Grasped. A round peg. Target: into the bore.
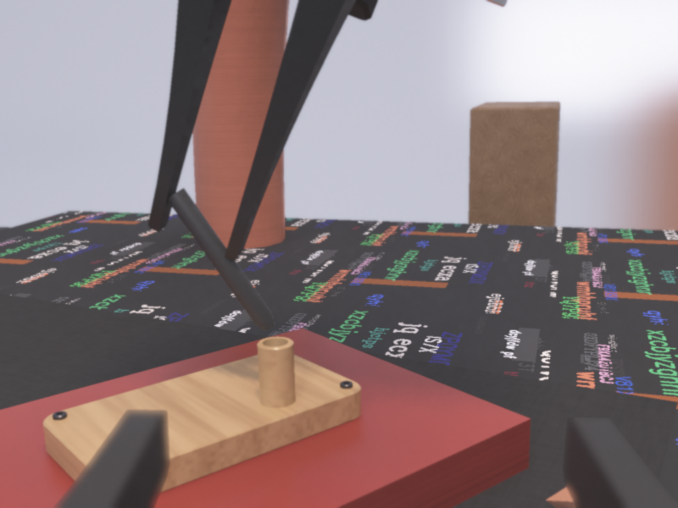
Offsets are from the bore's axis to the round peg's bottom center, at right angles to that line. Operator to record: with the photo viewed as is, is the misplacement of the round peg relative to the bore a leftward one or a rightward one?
Leftward
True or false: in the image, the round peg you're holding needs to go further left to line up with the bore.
False
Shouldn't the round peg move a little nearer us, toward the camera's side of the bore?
Yes
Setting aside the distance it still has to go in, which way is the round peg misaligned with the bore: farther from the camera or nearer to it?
Farther
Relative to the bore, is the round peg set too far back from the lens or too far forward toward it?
Too far back from the lens, 9.1 mm.
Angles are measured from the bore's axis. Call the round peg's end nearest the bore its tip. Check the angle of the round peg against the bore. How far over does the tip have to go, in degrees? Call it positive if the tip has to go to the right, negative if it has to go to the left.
-32°
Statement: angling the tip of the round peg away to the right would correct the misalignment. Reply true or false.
false
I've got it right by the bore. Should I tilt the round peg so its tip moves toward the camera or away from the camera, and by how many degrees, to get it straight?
Tip away from the camera, 7°
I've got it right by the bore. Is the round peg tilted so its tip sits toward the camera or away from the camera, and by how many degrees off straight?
Tip toward the camera, 7°
